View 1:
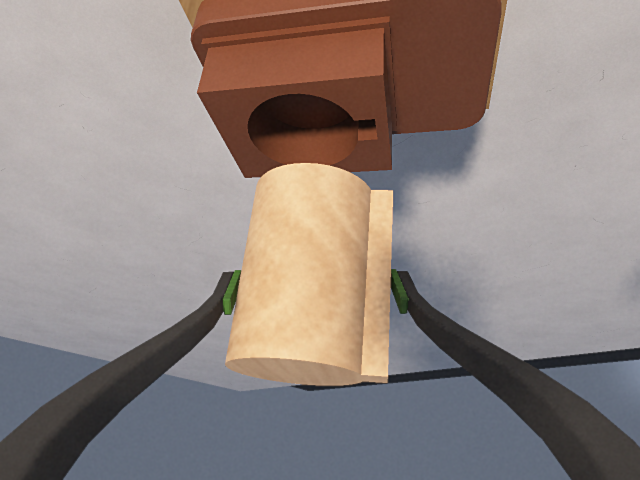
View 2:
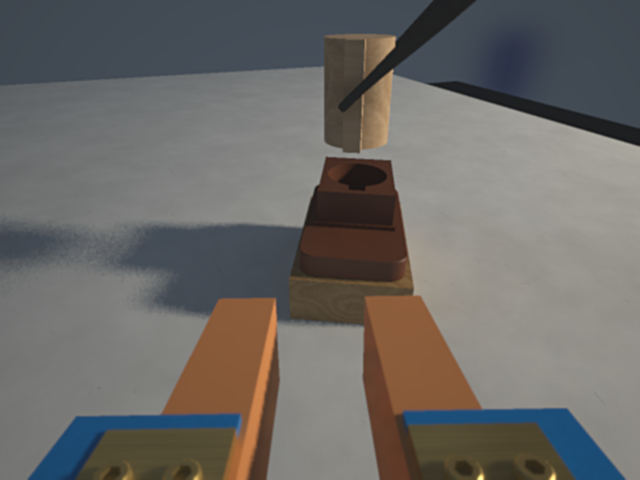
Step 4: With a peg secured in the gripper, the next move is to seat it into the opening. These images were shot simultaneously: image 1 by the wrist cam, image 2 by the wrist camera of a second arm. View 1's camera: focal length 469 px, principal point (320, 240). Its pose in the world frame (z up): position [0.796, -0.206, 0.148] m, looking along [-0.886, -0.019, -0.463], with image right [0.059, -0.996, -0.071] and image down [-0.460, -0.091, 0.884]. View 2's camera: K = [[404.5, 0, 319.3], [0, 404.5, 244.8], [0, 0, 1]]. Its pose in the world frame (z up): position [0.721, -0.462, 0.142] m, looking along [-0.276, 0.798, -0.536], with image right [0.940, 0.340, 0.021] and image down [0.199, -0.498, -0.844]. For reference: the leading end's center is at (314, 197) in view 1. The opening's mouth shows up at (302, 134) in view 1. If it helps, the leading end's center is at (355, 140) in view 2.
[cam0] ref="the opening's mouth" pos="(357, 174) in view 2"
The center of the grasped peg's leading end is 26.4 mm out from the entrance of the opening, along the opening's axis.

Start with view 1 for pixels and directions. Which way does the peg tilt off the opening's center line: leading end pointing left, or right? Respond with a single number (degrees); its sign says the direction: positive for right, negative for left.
1

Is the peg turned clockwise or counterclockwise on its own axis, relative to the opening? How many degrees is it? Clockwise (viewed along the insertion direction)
clockwise, 4°

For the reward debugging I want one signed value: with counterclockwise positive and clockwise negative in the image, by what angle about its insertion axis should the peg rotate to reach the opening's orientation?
4°

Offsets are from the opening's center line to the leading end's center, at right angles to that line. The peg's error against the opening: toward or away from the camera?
Away

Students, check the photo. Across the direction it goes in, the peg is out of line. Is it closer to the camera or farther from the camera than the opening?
Farther

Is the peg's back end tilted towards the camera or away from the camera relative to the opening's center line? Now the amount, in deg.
away, 2°

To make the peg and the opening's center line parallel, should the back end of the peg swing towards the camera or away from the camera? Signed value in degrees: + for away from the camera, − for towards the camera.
-2
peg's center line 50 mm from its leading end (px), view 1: (299, 335)
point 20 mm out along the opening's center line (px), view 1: (298, 178)
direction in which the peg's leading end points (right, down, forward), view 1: [0.09, -0.90, 0.43]
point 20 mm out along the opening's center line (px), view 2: (359, 146)
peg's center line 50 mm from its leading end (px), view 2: (358, 57)
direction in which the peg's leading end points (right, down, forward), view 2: [0.01, 0.86, 0.51]
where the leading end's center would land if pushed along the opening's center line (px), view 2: (352, 177)
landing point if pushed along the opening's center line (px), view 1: (319, 139)

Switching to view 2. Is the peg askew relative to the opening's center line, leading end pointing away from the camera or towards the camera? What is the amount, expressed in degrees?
towards, 2°
